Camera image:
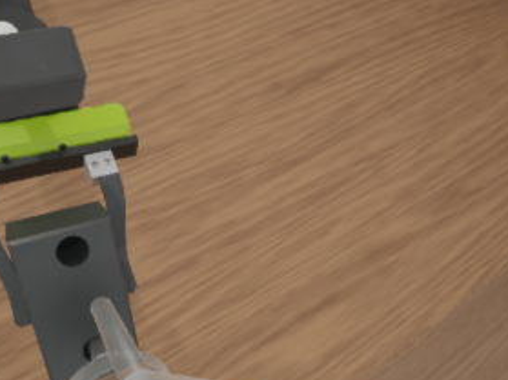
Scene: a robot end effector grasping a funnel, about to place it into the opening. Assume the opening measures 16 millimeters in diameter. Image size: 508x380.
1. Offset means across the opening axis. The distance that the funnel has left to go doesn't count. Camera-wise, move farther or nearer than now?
Farther
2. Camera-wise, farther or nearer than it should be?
Nearer
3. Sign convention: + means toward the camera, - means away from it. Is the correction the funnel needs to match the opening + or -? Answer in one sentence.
The correction is -.
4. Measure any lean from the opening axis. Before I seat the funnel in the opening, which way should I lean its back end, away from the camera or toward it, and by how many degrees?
Toward the camera, by 6 degrees.
